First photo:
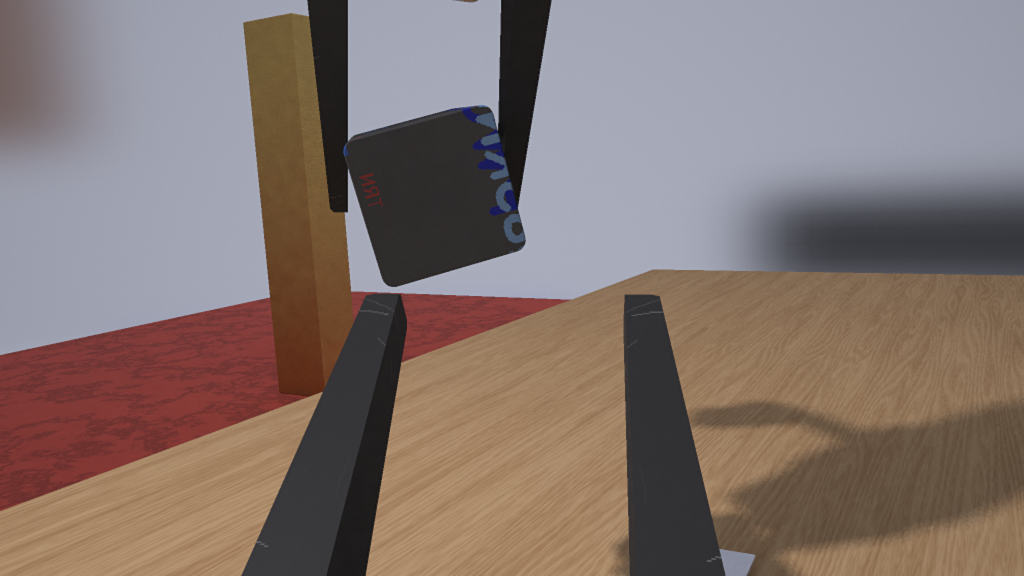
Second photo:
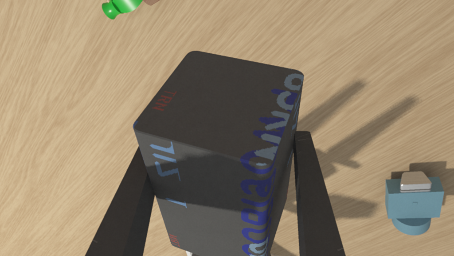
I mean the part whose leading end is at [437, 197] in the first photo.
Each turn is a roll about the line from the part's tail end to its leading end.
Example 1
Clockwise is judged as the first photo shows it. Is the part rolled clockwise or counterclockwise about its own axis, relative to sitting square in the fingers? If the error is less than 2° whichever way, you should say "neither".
counterclockwise
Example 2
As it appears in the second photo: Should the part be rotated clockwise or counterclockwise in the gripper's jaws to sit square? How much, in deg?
counterclockwise, 17°
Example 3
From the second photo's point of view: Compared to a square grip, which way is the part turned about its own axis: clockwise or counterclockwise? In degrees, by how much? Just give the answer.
clockwise, 17°
